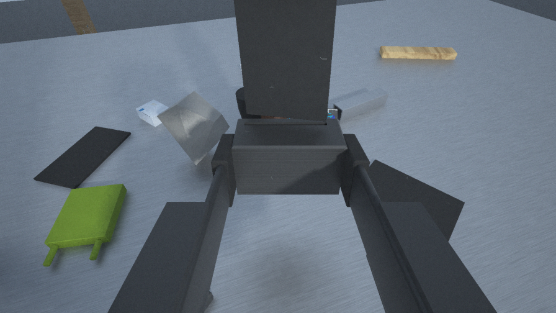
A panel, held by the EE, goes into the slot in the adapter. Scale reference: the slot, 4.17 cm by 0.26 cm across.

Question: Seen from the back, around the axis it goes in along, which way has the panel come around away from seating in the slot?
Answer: Clockwise

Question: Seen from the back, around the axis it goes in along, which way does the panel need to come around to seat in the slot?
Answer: Counterclockwise

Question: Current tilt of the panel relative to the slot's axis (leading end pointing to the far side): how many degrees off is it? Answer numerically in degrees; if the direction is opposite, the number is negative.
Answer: -2

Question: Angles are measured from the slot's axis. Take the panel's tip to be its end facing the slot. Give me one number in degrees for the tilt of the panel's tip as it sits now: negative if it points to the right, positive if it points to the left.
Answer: -2°

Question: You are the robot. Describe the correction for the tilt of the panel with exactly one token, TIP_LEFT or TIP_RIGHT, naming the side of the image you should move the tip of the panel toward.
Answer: TIP_LEFT

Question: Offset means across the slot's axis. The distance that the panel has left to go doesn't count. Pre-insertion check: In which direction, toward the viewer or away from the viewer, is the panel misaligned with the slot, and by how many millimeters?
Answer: Away from the viewer, 2.5 mm

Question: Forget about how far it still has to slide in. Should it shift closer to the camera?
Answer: Yes

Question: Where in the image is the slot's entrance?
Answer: (285,123)

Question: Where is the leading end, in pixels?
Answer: (285,116)

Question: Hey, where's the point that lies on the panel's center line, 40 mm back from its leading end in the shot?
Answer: (284,32)

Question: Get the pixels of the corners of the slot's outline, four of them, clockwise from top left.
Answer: (244,122), (326,122), (327,125), (244,125)

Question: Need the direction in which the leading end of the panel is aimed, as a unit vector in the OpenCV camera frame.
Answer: [0.03, 0.80, 0.60]

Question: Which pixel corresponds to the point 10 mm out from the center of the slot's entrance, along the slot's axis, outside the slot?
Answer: (286,106)

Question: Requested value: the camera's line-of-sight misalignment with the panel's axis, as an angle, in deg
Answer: 61°

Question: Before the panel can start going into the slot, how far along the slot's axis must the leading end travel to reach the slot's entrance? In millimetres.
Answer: 2.5 mm

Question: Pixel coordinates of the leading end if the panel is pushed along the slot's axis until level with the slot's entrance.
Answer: (285,121)

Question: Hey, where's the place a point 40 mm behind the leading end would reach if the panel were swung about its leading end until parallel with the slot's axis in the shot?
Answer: (287,33)
